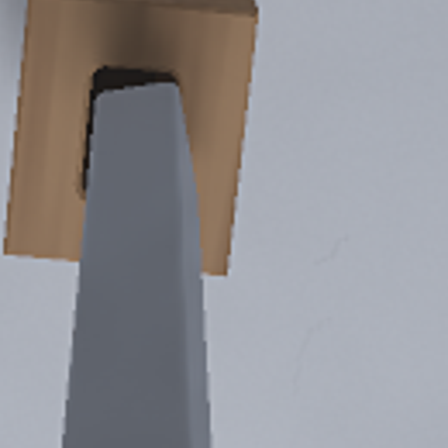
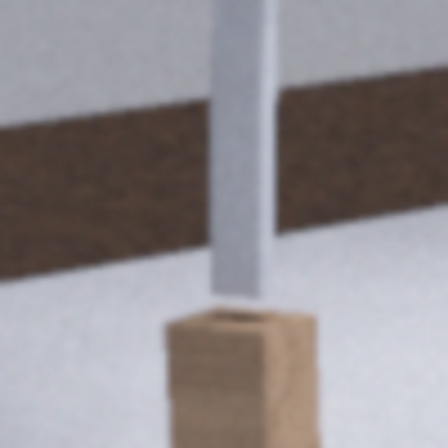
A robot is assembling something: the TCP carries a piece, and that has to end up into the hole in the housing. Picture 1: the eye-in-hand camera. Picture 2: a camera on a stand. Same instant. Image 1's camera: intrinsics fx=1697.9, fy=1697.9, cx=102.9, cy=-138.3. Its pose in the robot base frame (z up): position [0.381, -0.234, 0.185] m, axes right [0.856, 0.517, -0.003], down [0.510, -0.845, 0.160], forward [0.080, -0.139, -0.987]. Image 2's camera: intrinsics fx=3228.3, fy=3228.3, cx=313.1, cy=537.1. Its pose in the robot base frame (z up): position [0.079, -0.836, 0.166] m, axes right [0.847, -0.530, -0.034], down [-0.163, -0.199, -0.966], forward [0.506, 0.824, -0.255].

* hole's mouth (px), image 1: (129, 136)
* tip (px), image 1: (146, 149)
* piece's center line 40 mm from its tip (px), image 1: (143, 400)
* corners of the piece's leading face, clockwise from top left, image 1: (93, 93), (177, 80), (199, 205), (116, 217)
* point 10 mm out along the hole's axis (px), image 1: (130, 175)
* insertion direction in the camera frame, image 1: [0.00, -0.16, 0.99]
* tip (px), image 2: (241, 294)
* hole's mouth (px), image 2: (240, 317)
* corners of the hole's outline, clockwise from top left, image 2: (205, 318), (226, 312), (275, 316), (254, 323)
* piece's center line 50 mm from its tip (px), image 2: (243, 50)
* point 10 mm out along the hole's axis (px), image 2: (238, 269)
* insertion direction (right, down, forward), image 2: [0.03, 0.97, 0.25]
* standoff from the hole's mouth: 4.6 mm
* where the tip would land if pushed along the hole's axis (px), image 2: (242, 316)
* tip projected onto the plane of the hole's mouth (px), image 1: (145, 132)
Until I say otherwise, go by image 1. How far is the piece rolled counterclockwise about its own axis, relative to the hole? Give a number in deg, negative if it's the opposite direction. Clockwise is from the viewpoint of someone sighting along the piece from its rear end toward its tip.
+16
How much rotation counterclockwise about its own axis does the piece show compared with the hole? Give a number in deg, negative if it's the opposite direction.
+16
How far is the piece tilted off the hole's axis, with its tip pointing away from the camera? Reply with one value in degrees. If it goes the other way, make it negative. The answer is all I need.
-4
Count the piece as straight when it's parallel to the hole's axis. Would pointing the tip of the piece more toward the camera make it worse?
Yes
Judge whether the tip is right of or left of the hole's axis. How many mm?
right, 1.4 mm
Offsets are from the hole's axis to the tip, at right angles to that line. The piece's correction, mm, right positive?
-1.4 mm
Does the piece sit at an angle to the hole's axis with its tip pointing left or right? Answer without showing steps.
right
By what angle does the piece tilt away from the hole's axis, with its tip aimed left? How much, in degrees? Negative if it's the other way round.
-2
